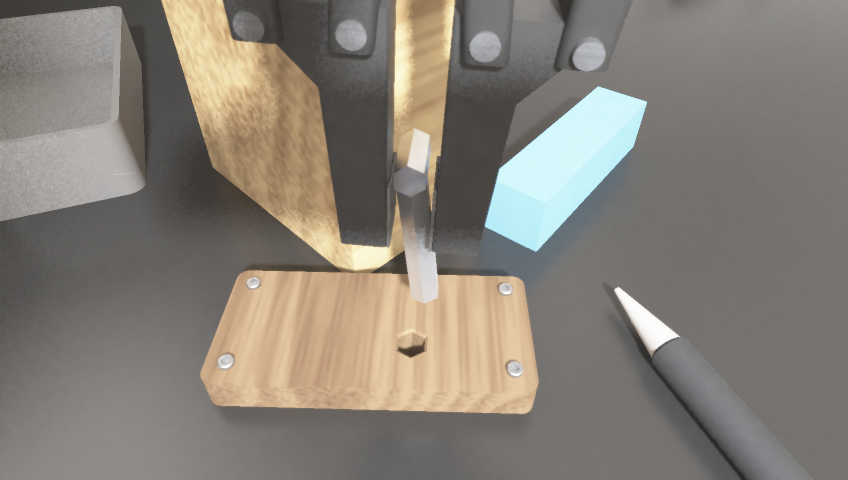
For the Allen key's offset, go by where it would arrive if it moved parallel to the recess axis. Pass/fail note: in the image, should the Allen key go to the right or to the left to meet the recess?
To the left
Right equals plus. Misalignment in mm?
3.5 mm
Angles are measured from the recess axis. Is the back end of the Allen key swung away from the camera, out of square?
Yes
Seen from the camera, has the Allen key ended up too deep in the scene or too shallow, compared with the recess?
Too deep
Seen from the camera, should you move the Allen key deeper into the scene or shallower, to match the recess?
Shallower
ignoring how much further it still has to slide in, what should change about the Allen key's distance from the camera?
make it closer
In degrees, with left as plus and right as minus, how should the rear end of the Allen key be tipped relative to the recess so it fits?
-5°
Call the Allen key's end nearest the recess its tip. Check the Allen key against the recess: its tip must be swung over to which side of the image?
Left
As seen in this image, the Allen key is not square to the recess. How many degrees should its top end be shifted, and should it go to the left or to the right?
5 degrees, to the right
